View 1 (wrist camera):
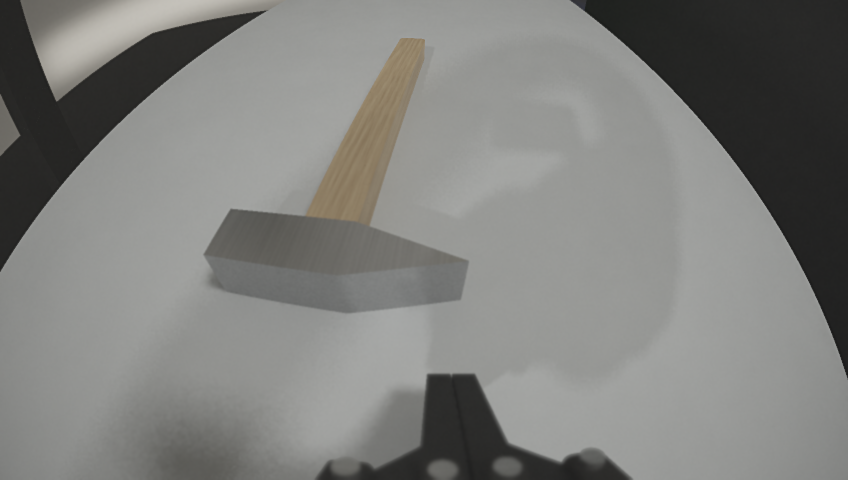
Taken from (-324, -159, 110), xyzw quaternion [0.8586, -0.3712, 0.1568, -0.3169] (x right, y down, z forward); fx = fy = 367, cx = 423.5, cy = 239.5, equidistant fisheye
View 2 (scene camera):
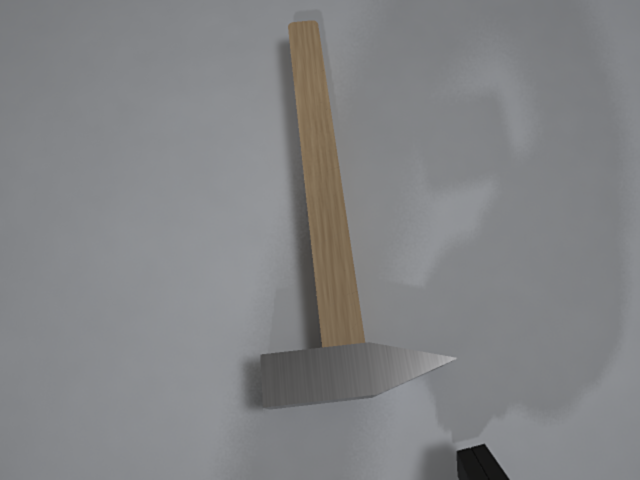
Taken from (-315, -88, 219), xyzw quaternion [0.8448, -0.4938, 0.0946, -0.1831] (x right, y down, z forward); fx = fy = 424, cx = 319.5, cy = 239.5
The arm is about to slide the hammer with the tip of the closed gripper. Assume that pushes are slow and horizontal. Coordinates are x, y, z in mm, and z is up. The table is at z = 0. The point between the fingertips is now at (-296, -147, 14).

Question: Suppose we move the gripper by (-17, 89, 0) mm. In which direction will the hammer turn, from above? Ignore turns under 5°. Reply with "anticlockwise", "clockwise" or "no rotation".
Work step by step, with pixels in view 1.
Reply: The push goes from (449, 400) to (229, 253).
In view 1, it goes mostly left.
The center of mass is at (326, 228). Projected to the push's height, it's at (325, 223).
The push's line passes below the center of mass.
Pushing left, below the center of mass, turns it clockwise.
Answer: clockwise
